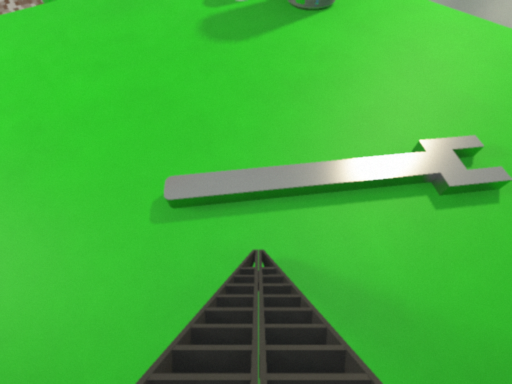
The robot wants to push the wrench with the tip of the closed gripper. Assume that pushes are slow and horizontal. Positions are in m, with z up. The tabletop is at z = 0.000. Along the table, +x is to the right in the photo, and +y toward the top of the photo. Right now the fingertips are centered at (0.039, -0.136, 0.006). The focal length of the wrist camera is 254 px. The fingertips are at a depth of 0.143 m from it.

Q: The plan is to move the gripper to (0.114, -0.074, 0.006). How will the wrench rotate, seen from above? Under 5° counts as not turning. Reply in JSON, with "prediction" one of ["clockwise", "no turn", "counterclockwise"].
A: {"prediction": "no turn"}

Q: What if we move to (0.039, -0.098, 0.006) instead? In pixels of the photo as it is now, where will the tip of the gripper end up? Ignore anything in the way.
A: (258, 198)

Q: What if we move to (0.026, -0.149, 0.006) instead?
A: (232, 279)

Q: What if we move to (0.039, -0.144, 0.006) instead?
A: (258, 270)

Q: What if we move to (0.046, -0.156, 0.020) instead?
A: (272, 286)
